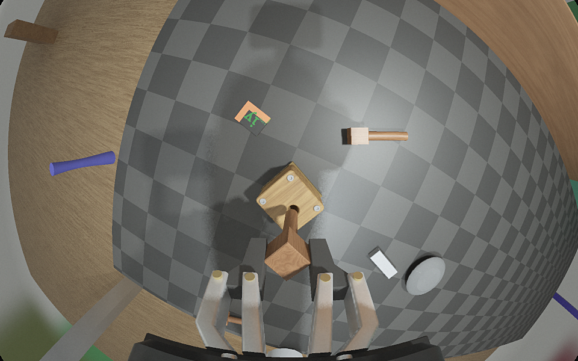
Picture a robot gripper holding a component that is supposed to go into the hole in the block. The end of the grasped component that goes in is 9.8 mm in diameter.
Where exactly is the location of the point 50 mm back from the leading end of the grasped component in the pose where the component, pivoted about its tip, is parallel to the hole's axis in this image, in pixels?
[288, 246]

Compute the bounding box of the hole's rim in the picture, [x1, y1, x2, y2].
[287, 205, 299, 216]

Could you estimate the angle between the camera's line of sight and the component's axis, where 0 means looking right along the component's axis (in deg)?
21°

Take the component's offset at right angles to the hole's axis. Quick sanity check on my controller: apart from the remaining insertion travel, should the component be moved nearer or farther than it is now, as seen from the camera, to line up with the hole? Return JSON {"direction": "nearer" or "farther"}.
{"direction": "farther"}

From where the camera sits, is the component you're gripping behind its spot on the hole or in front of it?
In front

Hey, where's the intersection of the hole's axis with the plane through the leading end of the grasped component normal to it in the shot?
[292, 219]

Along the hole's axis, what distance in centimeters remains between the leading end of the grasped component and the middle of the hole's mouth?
Can't tell exactly at this size: probably 1.00 to 3.00 cm. A closer look would help.

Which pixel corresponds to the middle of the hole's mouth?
[293, 210]

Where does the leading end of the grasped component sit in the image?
[291, 214]

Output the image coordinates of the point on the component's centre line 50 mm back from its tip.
[288, 246]

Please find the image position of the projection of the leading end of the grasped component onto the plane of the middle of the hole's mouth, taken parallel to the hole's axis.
[292, 206]

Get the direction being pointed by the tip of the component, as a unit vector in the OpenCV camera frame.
[0.05, -0.20, 0.98]

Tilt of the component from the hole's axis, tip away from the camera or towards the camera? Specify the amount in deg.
0°

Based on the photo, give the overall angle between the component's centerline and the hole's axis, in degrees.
0°
